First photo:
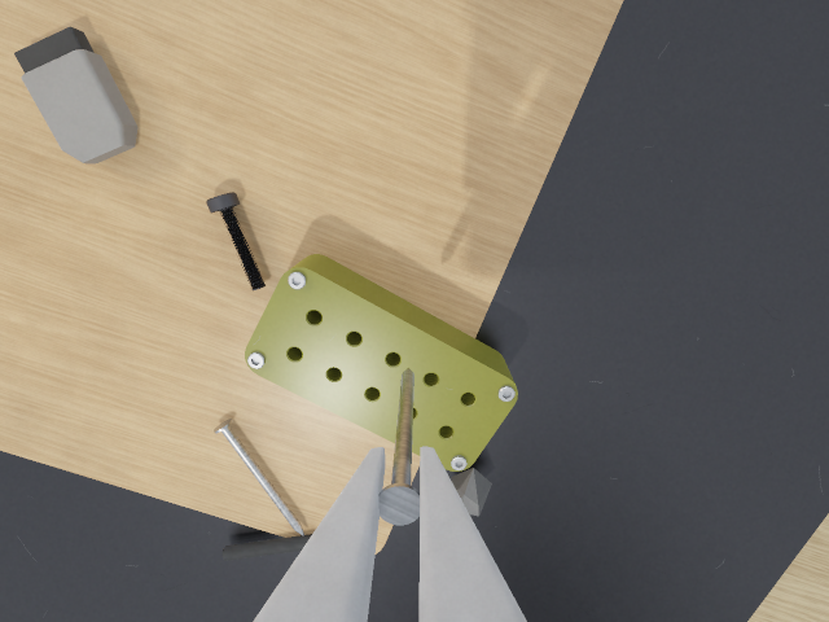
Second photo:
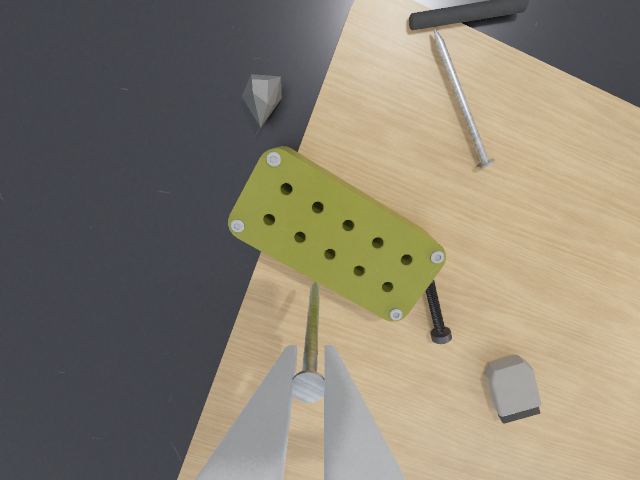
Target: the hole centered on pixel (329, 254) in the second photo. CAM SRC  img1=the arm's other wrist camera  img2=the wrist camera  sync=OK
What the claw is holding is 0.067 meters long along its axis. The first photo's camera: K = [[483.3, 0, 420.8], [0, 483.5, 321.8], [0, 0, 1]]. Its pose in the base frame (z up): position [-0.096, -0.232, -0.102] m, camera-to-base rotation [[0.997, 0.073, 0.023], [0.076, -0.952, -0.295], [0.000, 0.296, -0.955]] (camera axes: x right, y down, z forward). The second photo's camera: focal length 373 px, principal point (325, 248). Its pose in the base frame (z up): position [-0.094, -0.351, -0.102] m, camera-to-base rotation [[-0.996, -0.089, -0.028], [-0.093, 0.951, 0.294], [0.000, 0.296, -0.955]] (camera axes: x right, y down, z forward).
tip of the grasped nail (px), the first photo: (408, 368)
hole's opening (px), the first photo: (393, 359)
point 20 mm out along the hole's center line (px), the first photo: (389, 382)
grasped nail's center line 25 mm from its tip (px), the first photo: (406, 404)
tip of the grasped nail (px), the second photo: (315, 282)
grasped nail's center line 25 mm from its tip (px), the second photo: (313, 309)
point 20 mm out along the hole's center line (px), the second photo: (330, 269)
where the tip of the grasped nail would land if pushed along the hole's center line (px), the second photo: (316, 265)
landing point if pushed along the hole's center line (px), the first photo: (410, 345)

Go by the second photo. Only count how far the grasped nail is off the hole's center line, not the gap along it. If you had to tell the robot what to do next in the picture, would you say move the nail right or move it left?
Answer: I'd say move it right.

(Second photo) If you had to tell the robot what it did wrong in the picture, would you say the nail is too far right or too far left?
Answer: I'd say it's too far left.

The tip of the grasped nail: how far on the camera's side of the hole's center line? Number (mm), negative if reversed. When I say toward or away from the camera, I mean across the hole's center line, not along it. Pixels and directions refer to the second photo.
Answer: -5.4

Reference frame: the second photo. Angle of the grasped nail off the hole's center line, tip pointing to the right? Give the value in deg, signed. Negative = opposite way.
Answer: 0
